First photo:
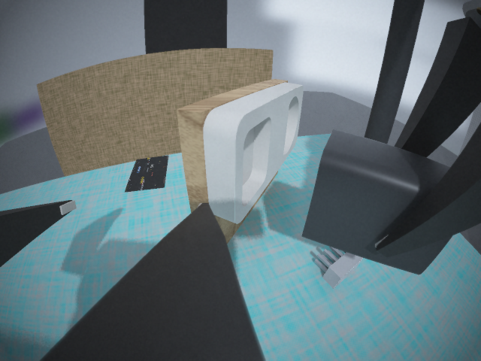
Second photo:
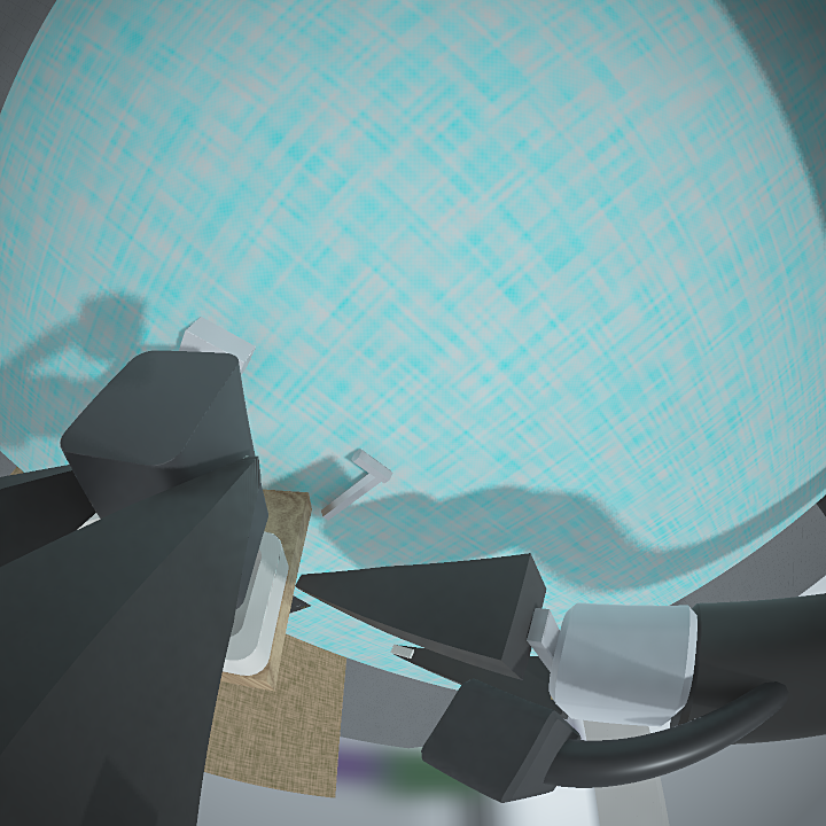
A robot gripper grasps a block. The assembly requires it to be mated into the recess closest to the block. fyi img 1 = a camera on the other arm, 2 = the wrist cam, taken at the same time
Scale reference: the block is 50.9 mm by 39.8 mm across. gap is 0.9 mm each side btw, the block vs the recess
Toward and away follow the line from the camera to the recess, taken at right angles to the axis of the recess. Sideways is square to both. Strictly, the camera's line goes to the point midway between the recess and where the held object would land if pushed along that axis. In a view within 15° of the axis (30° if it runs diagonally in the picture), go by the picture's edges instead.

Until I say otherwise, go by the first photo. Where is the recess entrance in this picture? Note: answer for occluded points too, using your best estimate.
(257, 161)
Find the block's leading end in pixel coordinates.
(319, 183)
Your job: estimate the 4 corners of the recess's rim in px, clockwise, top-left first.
(243, 134), (271, 114), (266, 179), (241, 211)
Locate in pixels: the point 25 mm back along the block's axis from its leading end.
(364, 197)
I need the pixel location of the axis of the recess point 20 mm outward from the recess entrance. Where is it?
(286, 169)
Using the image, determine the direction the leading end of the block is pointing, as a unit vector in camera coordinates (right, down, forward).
[-0.86, -0.28, 0.43]
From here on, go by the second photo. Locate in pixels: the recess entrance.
(212, 584)
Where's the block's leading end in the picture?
(209, 548)
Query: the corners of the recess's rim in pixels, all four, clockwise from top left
(193, 537), (264, 546), (239, 640), (159, 622)
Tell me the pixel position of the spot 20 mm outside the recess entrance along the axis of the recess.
(198, 560)
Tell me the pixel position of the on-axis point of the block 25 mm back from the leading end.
(190, 506)
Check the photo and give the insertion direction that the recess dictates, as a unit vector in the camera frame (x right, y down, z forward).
[-0.04, 0.82, 0.57]
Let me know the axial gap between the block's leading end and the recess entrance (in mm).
42.0
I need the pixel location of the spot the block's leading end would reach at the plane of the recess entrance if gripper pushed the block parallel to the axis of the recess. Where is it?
(238, 602)
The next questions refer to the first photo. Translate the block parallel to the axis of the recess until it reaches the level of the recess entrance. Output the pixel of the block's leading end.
(247, 162)
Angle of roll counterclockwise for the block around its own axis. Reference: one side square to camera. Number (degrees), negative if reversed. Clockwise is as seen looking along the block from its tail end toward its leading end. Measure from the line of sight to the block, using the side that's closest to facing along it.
32.3
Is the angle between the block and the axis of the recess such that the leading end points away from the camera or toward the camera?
Away
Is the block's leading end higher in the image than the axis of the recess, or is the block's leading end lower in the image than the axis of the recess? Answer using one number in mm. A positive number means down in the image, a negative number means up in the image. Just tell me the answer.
2.0
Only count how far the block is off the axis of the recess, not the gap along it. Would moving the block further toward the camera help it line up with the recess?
No
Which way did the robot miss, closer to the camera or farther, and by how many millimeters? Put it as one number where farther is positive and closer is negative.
-17.2 mm
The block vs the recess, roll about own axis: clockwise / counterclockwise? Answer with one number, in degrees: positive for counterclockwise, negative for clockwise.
0.0
